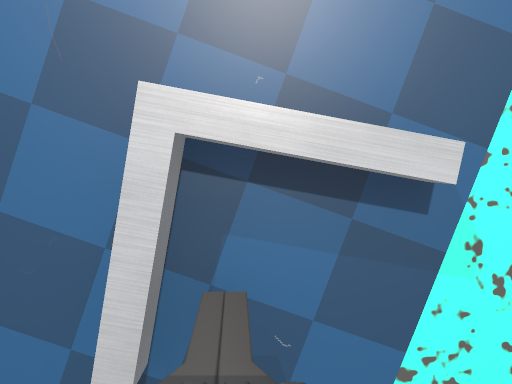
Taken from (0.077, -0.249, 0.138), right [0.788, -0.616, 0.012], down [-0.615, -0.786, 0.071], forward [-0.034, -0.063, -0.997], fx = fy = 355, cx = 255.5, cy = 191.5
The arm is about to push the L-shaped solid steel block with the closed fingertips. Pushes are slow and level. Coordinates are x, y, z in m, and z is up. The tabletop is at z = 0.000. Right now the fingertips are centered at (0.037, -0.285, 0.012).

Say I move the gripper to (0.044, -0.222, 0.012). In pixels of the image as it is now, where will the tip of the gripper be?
(129, 162)

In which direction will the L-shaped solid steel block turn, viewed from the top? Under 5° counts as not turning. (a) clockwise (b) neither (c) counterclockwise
a

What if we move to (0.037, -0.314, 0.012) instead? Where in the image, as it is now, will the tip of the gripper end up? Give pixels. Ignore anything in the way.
(274, 370)

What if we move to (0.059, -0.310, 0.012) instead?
(316, 325)

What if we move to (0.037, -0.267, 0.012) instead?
(195, 272)
